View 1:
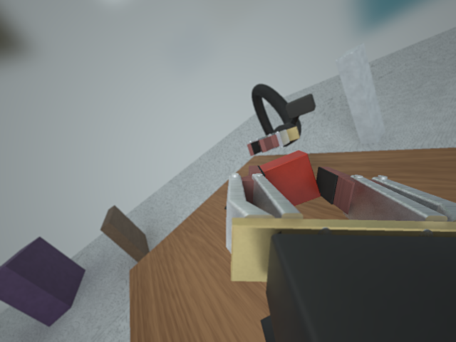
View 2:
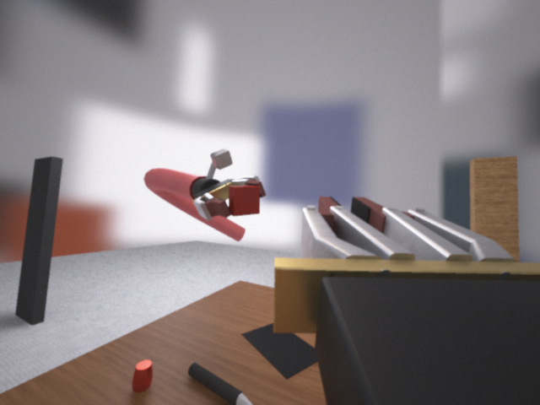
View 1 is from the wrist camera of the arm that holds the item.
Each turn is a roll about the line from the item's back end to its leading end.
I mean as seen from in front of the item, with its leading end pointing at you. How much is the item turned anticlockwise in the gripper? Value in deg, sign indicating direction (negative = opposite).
-24.1
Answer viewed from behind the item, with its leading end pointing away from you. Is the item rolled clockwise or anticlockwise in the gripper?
Anticlockwise
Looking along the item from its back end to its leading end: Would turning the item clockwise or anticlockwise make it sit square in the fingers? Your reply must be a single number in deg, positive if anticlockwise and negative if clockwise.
-24.1
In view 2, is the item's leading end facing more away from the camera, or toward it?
Toward
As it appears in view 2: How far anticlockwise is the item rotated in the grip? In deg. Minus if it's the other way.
-24.1
